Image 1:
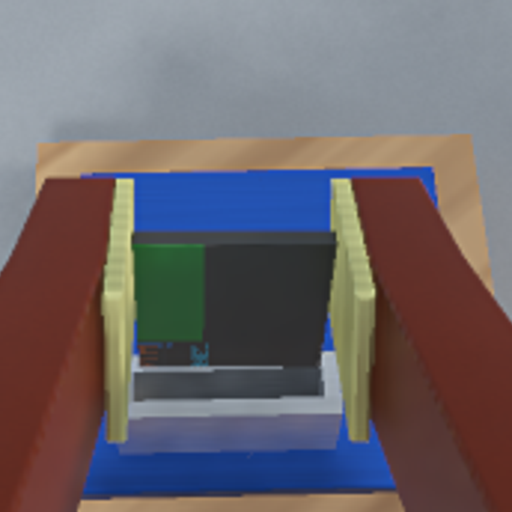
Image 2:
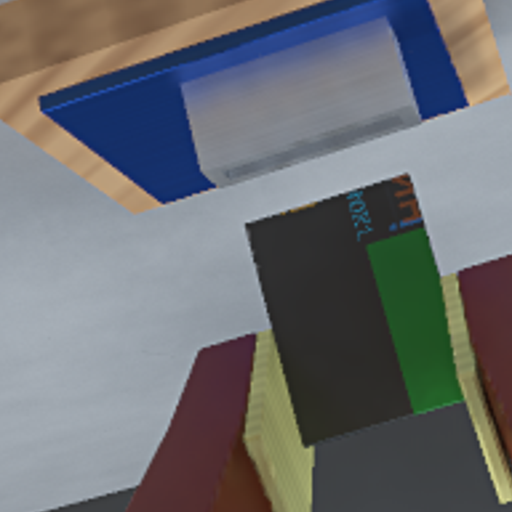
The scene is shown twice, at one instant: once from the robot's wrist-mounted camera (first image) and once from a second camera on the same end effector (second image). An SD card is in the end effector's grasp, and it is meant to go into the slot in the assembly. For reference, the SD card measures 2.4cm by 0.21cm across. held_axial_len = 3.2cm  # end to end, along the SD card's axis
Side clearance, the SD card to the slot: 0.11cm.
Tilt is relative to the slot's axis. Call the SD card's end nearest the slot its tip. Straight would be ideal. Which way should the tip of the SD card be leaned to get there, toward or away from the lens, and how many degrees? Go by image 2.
Away from the lens, 3°

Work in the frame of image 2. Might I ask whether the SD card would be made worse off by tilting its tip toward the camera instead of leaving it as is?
Yes
